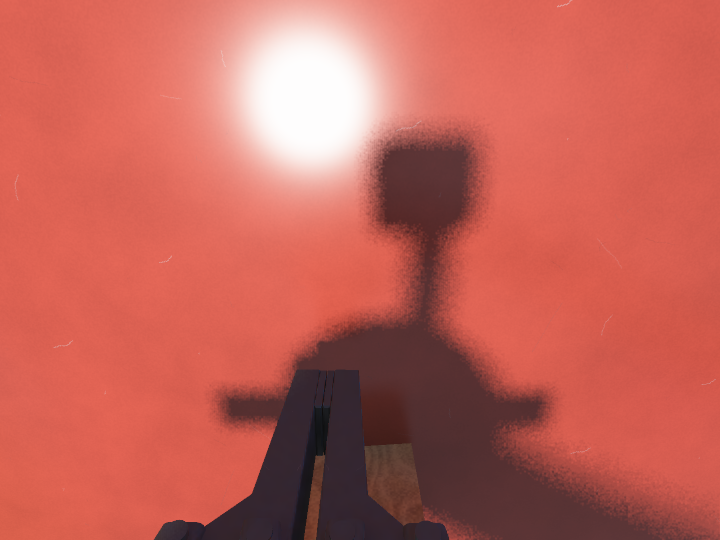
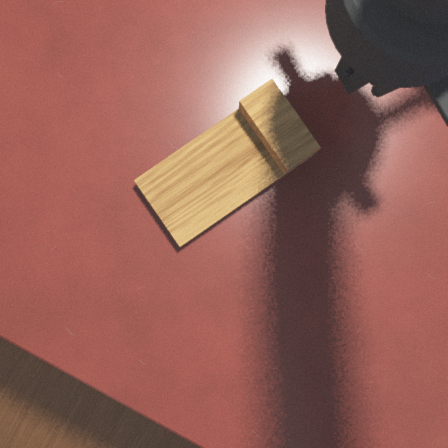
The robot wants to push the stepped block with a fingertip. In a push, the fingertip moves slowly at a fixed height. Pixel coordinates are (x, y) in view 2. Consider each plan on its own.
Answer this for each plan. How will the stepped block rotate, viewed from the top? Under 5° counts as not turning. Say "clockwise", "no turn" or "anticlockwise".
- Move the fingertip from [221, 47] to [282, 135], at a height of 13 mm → clockwise
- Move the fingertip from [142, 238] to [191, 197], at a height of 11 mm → no turn
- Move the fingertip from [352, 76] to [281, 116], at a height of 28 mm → no turn
